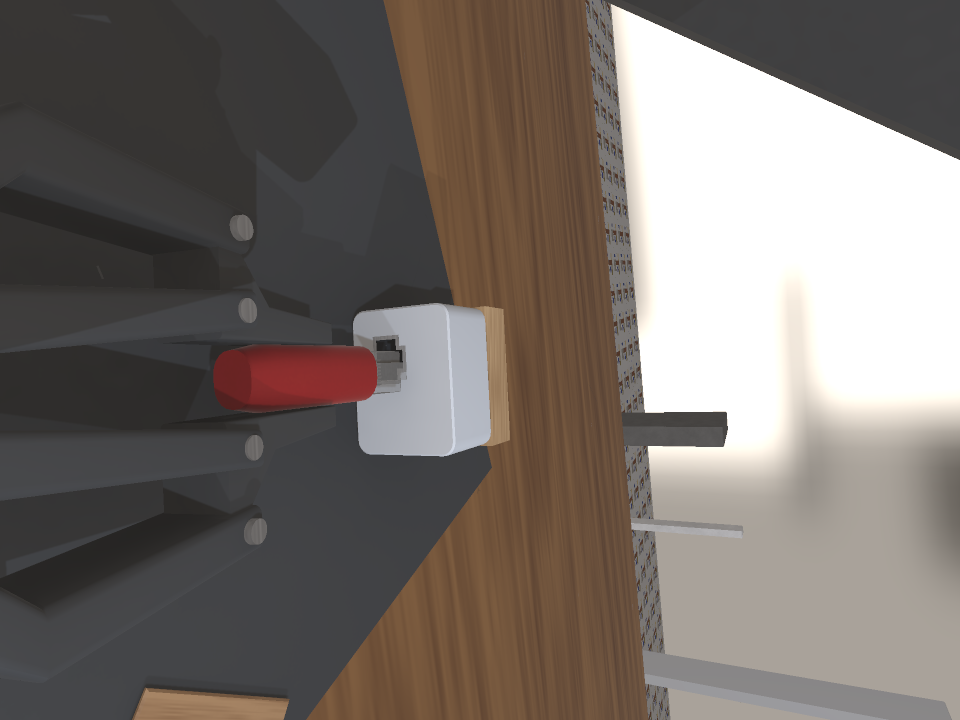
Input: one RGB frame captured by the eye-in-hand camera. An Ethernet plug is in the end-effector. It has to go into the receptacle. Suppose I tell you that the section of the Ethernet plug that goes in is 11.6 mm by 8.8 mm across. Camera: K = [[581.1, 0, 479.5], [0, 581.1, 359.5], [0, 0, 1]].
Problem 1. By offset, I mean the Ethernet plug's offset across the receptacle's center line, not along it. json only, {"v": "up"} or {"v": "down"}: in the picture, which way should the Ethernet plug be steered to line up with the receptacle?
{"v": "up"}
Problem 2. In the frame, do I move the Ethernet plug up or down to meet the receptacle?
up
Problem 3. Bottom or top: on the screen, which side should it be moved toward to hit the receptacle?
top
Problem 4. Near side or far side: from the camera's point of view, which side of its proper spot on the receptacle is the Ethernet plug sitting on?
Near side
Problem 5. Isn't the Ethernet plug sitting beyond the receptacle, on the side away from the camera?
No
